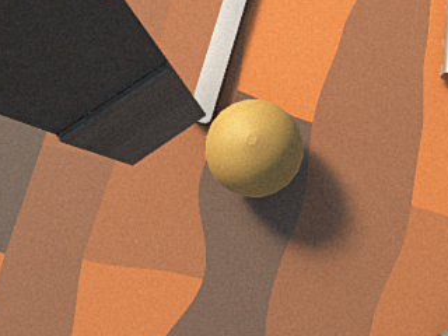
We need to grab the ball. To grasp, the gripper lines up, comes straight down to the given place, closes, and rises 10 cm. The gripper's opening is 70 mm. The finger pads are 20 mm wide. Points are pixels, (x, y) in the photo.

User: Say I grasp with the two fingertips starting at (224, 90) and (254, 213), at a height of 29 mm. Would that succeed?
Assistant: Yes.
